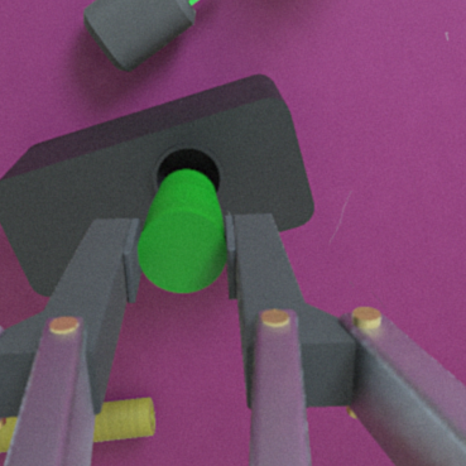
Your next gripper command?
It's lined up and straight, so slide it straight in.
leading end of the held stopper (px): [186, 197]
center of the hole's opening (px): [188, 179]
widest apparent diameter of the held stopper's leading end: 58 px
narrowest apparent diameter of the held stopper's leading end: 54 px
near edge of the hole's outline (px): [190, 148]
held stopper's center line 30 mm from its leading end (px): [183, 238]
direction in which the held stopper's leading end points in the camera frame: [-0.01, -0.41, 0.91]
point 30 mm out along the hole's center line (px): [185, 213]
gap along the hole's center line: 17 mm
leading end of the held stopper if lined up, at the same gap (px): [186, 197]
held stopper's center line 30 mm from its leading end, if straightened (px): [183, 238]
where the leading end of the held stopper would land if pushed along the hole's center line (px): [188, 179]
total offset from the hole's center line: 0 mm
